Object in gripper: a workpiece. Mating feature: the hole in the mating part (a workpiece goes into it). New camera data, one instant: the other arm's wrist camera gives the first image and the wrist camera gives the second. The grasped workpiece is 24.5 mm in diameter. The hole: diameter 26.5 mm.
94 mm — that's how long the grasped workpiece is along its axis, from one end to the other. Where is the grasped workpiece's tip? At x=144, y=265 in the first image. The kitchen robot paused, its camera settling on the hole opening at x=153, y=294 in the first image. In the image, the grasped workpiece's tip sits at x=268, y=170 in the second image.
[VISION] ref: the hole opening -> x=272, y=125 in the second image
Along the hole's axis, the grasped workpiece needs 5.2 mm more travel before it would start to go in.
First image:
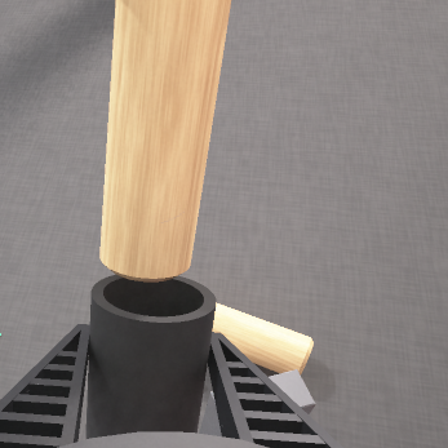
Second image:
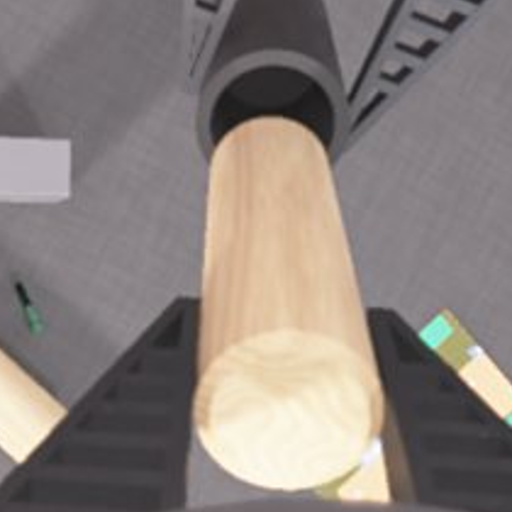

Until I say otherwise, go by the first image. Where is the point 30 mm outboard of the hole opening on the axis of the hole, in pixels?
x=163, y=180
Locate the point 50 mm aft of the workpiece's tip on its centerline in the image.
x=165, y=65
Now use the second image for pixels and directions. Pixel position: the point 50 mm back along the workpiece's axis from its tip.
x=277, y=273
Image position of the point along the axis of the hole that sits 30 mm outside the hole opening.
x=275, y=185
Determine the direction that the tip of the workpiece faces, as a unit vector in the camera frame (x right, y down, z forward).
[0.08, -0.43, 0.90]
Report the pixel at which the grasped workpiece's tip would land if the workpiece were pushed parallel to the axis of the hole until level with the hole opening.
x=268, y=160
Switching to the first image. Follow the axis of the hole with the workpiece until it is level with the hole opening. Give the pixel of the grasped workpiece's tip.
x=142, y=282
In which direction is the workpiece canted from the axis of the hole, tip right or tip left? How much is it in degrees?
Left, 1°
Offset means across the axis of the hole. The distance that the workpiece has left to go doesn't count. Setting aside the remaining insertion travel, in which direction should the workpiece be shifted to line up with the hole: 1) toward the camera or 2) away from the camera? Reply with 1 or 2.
1
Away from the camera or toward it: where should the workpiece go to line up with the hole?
Toward it
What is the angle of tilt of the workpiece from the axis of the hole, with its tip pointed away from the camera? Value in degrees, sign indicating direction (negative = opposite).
+4
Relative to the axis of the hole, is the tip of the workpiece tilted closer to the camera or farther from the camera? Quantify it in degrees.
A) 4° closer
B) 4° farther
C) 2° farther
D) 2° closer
B
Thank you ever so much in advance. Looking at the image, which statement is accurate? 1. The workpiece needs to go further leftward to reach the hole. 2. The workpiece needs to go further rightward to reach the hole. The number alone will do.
2
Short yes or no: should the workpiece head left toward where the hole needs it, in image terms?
No
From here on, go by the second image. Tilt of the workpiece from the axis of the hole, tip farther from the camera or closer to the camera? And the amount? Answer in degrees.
Farther, 4°
